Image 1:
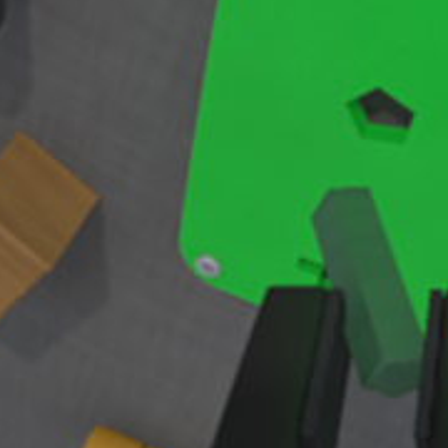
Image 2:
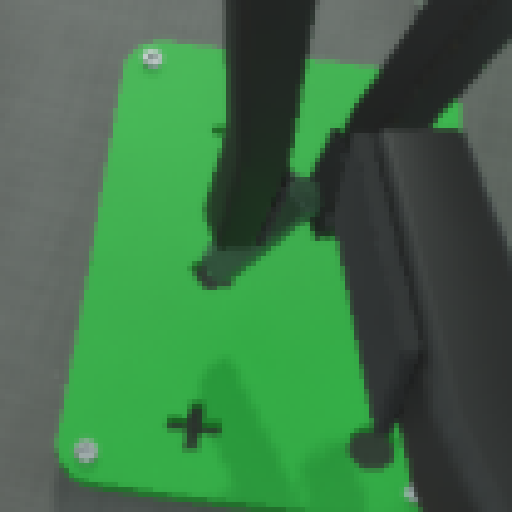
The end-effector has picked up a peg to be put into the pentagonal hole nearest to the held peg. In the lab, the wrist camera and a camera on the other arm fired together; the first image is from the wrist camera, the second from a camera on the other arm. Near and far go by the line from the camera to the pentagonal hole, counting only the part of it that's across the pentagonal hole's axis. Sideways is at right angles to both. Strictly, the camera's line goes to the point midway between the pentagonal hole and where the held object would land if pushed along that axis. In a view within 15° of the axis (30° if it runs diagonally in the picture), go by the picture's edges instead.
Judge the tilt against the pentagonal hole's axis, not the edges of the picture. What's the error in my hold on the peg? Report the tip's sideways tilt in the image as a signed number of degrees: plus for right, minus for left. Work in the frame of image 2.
-30°
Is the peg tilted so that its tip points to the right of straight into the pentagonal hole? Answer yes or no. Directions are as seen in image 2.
no
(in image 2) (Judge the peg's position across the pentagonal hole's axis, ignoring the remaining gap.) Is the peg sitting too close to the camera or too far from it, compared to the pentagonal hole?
Too close
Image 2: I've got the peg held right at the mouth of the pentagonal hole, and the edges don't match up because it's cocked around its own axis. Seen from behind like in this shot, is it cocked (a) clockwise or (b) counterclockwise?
b
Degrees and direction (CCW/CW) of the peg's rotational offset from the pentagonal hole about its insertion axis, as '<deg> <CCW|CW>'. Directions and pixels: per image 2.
21 CCW
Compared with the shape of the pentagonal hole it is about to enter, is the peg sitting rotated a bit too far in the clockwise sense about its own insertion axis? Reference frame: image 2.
No
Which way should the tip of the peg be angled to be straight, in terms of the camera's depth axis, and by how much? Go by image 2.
Away from the camera, 9°
